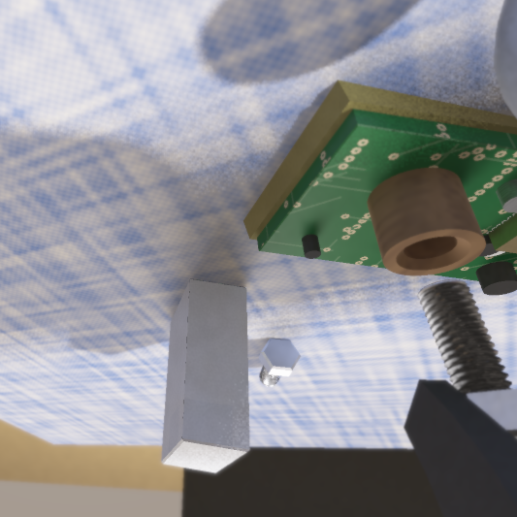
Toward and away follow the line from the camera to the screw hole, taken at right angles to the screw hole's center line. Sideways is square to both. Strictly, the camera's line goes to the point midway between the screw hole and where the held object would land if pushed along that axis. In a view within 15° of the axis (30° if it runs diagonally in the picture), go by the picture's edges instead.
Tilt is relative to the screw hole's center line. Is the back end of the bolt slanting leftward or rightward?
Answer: It slants rightward.

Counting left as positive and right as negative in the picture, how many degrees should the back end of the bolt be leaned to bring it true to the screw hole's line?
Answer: 3°

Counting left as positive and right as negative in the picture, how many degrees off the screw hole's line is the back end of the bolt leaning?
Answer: -3°

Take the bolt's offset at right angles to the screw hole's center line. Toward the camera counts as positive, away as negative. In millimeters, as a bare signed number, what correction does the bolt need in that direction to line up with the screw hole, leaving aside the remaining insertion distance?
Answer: -7

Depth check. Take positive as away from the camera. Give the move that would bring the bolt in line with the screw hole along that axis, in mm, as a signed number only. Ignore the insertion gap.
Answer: +7

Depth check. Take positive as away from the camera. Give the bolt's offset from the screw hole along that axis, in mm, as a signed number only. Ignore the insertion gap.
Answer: -7
